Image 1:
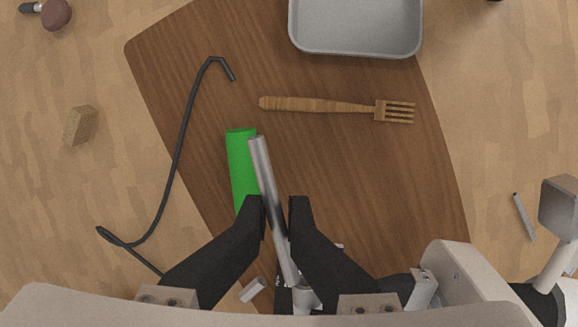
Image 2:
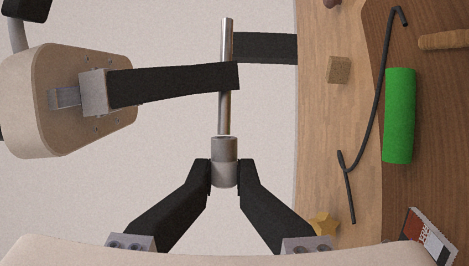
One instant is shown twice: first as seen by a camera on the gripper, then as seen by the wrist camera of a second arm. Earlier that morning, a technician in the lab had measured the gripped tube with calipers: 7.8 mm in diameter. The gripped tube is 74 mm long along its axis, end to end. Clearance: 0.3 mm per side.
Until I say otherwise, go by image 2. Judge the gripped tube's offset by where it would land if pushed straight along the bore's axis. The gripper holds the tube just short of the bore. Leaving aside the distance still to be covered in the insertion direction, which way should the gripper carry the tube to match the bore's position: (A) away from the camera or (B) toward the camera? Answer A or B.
B
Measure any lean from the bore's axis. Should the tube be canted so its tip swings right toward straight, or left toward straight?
Right
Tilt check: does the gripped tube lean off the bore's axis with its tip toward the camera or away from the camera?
toward
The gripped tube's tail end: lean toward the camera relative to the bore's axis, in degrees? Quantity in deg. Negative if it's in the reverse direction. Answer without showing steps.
-9
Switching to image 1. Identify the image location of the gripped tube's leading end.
(292, 281)
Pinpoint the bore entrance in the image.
(306, 281)
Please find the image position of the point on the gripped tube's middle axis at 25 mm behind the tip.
(281, 238)
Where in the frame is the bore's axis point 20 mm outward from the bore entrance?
(305, 247)
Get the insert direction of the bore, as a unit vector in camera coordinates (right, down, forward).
[0.06, 0.96, 0.28]
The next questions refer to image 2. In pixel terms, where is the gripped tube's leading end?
(223, 134)
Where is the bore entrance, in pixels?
(224, 137)
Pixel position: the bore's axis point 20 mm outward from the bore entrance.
(223, 102)
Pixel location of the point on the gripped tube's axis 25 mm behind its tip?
(224, 93)
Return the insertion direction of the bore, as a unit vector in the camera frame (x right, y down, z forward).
[0.00, 0.99, 0.12]
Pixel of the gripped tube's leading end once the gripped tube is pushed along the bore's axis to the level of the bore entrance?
(223, 135)
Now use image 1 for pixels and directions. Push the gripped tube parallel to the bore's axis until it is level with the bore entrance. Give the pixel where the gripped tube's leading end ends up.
(293, 282)
